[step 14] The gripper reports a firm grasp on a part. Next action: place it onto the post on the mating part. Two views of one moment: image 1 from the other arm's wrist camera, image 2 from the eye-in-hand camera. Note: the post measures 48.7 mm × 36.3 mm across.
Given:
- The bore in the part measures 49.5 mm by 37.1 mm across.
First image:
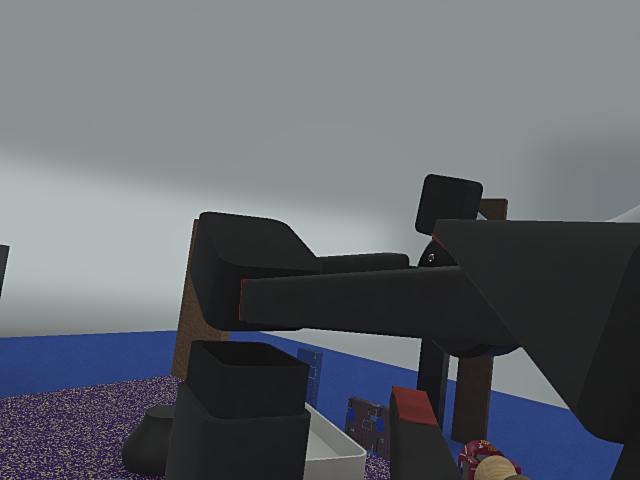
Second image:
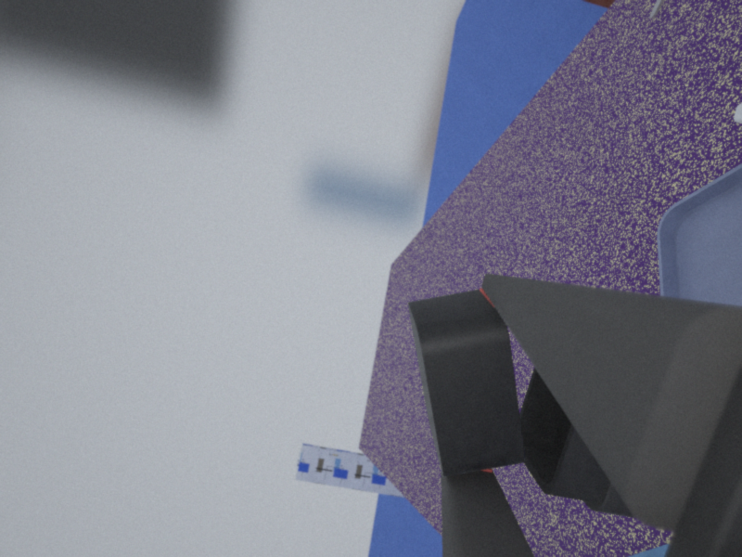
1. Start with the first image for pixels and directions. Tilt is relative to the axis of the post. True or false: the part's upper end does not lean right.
false

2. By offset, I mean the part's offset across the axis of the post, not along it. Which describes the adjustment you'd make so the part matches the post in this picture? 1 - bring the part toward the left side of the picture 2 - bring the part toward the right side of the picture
2

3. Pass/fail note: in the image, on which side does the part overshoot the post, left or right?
Left

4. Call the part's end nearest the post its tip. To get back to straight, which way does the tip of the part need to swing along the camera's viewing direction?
Toward the camera

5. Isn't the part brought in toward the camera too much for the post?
No

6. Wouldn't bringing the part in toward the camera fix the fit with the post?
Yes

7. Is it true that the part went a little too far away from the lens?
Yes
